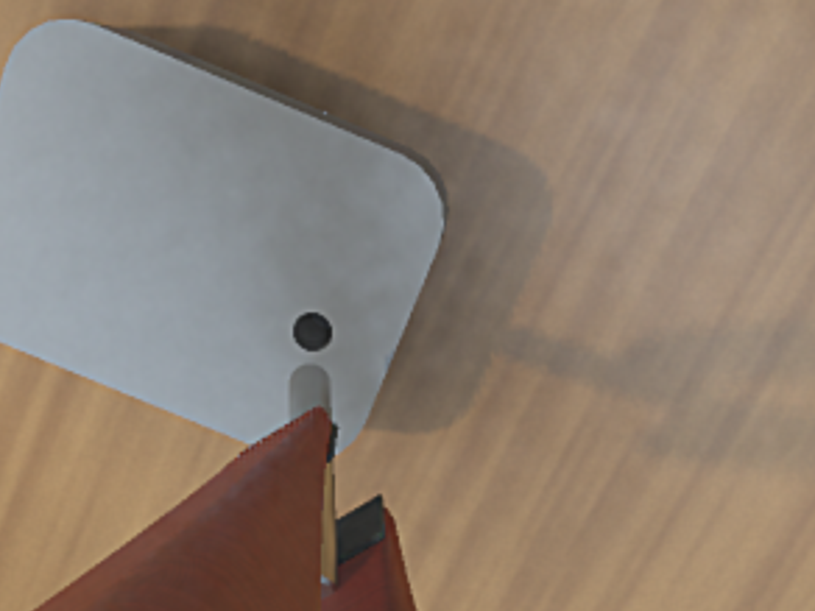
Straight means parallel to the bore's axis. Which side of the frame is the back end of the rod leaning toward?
Right

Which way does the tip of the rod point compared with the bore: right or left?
Left

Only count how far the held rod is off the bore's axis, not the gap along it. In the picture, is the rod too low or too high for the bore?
It's too low in the picture.

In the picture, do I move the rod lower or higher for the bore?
Move it higher in the picture.

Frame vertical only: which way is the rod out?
Toward the bottom

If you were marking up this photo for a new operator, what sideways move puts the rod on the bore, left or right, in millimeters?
Left, 1.5 mm

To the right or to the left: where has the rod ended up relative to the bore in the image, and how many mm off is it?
To the right, 1.5 mm

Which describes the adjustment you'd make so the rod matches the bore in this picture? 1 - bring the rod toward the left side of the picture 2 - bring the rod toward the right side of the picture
1

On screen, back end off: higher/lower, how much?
Lower, 16°
